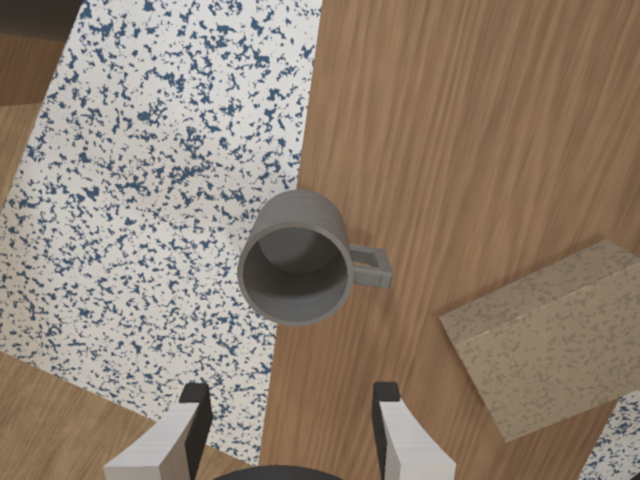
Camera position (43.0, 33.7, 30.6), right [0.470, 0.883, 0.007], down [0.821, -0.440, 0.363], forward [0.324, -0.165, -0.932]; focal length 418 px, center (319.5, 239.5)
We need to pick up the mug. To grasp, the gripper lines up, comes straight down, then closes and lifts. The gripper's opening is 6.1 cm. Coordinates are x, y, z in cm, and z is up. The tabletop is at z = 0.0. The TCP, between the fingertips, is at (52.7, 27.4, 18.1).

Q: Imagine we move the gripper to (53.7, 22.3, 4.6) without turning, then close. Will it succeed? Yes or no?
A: No

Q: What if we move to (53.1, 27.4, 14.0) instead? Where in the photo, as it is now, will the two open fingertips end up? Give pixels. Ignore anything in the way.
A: (235, 344) and (364, 343)

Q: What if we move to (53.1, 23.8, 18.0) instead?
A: (141, 440) and (295, 439)

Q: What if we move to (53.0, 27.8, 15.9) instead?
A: (234, 365) and (376, 364)

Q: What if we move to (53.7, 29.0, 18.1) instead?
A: (262, 403) and (422, 402)
